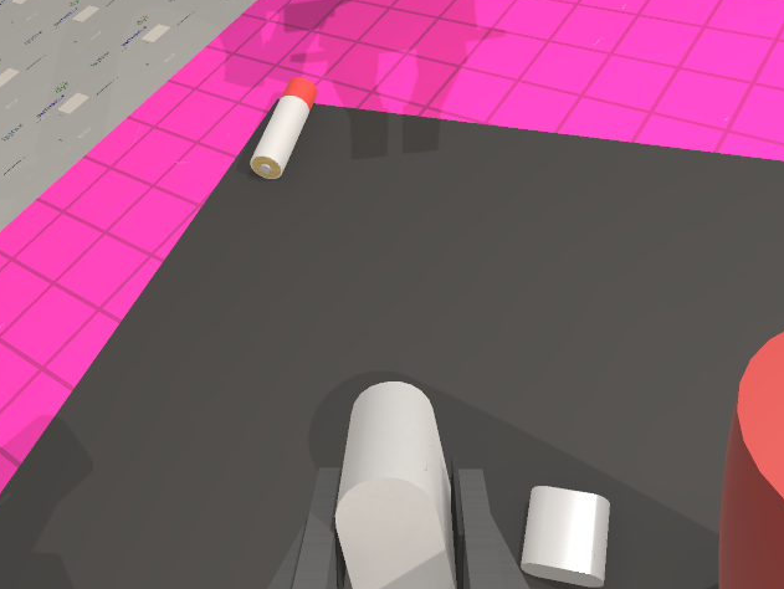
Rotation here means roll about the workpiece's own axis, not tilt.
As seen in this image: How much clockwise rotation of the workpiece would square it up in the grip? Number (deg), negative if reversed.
11.7

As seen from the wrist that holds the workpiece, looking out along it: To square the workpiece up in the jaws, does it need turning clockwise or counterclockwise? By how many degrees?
Clockwise, 11.7°

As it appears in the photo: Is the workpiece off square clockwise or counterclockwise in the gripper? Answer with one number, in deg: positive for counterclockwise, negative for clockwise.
11.7
